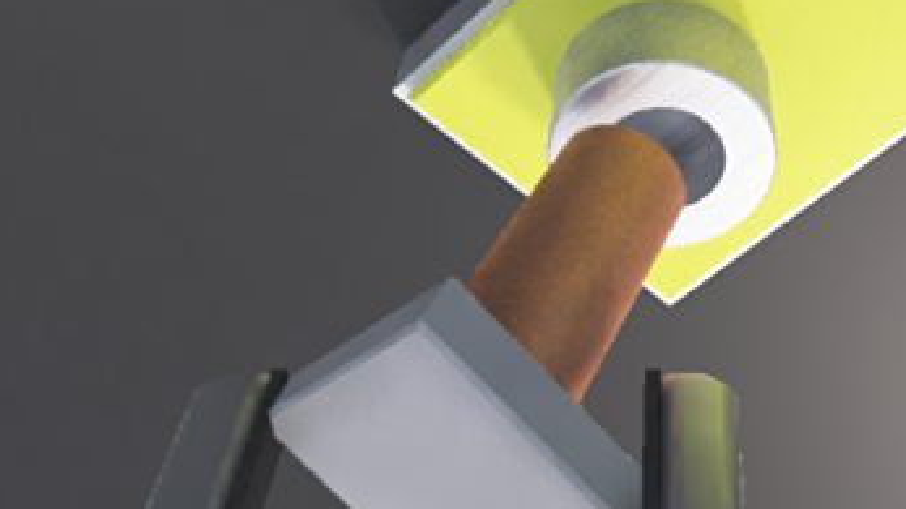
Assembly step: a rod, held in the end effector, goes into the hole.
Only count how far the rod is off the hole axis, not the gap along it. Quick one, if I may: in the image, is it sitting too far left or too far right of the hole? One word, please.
left
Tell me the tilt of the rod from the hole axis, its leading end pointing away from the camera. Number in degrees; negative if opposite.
-1.1
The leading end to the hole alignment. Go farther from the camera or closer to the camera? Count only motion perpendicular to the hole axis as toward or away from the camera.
Farther
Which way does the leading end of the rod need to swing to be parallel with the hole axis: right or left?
Left
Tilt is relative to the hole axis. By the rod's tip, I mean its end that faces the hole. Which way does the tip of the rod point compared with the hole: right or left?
Right
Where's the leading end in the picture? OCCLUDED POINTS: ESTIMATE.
(624, 176)
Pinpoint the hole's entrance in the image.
(662, 160)
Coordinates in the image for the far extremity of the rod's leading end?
(624, 221)
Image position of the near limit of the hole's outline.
(664, 106)
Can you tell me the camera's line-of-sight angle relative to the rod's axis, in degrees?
42.8 degrees
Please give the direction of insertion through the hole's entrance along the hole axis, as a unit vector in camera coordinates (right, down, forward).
[0.00, -0.52, 0.86]
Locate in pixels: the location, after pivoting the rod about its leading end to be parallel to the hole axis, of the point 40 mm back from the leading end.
(612, 452)
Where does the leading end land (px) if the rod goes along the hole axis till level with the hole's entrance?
(627, 131)
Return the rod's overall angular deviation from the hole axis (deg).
19.6 degrees
